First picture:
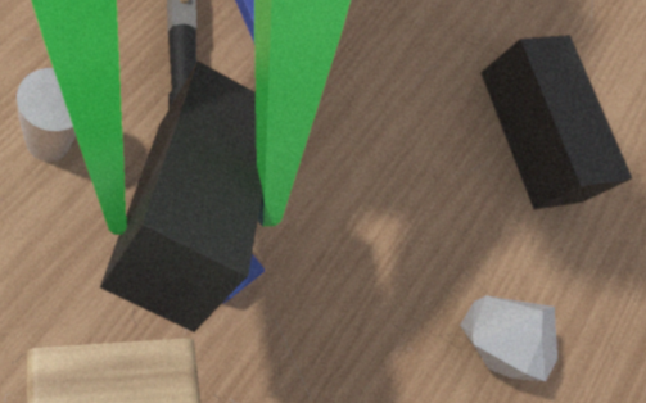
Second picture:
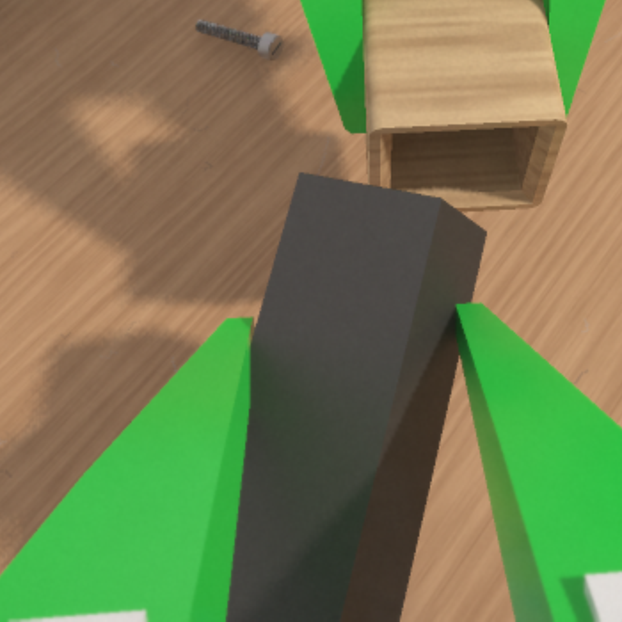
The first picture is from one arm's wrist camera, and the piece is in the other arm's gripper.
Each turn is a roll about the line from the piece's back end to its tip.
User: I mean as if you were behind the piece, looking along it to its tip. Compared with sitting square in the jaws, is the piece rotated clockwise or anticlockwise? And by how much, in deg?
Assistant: 24° anticlockwise
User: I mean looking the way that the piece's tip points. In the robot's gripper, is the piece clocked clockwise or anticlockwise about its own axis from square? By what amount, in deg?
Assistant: 24° anticlockwise
